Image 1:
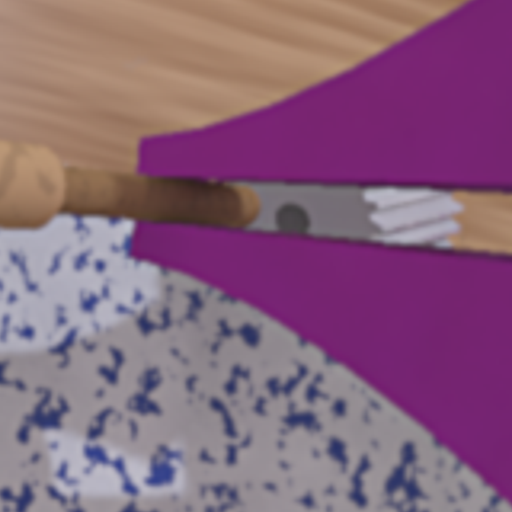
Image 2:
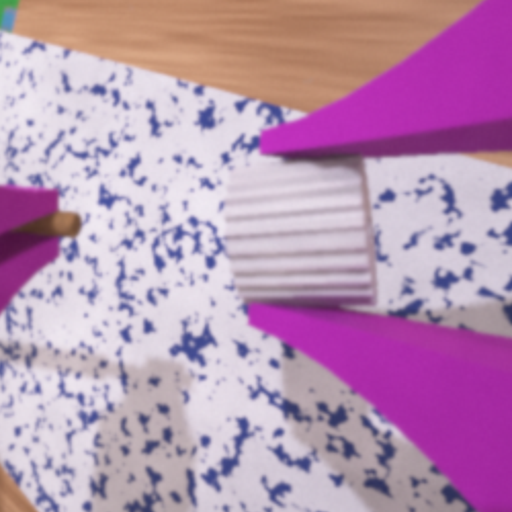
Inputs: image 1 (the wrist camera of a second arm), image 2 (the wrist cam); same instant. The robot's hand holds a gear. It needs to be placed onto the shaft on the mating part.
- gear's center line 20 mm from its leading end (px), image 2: (366, 227)
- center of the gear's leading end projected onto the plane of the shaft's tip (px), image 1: (165, 211)
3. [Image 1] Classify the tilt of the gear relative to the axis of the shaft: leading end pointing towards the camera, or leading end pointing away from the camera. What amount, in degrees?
away, 4°
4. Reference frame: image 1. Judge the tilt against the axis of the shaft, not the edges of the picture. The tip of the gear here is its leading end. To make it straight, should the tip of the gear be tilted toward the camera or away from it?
The tip should be tilted 4° toward the camera.
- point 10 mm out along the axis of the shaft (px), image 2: (124, 230)
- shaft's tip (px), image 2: (77, 225)
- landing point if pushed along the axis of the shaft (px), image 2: (98, 221)
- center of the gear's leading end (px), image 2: (244, 235)
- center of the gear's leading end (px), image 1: (291, 221)
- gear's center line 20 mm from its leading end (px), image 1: (370, 203)
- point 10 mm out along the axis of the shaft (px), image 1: (287, 210)
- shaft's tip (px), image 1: (241, 206)
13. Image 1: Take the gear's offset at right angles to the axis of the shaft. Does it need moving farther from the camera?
No.
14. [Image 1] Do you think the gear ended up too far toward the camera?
No
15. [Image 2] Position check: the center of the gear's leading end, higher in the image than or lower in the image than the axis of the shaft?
higher
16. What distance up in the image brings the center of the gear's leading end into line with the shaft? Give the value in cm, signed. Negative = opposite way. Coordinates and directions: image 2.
-0.14
